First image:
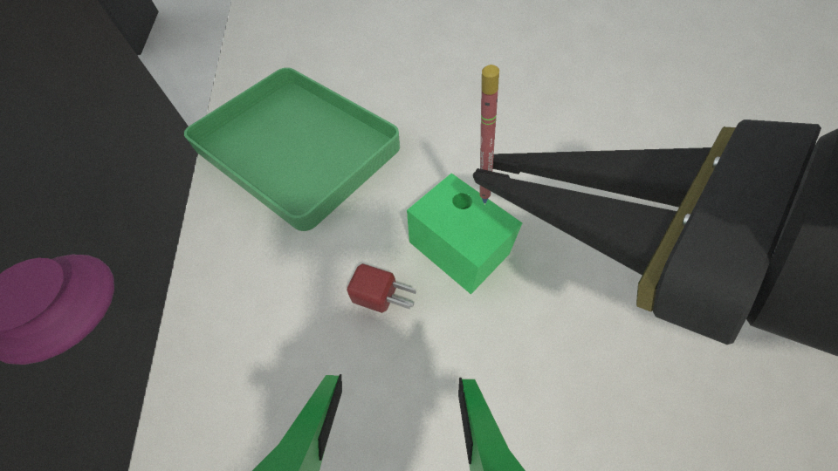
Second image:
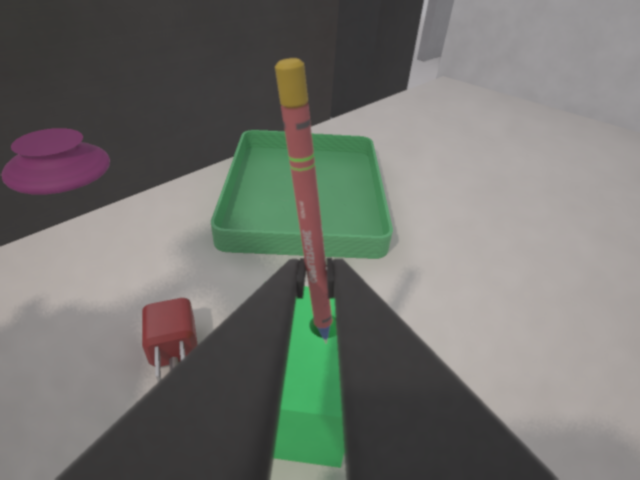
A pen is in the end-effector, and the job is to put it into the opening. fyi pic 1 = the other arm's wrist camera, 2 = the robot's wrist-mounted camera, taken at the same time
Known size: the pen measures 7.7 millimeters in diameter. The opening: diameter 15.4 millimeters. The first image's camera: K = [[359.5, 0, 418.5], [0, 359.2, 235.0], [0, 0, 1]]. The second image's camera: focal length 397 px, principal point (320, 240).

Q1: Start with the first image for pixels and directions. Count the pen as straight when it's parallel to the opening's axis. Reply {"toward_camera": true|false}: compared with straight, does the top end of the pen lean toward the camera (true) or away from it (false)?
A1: {"toward_camera": true}
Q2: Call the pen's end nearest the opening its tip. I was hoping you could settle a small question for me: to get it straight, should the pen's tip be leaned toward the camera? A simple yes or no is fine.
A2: Yes
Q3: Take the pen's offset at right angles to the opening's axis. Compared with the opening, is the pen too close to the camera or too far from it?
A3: Too close
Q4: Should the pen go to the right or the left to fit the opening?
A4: It should go to the left.
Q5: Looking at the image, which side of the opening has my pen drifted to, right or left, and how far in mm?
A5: Right, 17 mm
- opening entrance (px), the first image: (462, 200)
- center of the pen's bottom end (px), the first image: (484, 204)
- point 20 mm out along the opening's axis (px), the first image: (464, 184)
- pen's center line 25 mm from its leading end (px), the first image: (485, 185)
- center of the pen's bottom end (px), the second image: (326, 342)
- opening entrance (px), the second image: (325, 325)
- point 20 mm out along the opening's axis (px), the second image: (327, 297)
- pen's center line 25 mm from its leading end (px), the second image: (320, 302)
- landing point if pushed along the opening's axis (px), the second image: (324, 357)
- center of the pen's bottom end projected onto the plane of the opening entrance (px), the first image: (482, 213)
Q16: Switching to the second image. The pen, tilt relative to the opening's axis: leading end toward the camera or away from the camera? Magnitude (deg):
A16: toward, 2°
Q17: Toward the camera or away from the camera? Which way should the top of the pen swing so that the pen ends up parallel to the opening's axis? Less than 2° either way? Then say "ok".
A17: ok
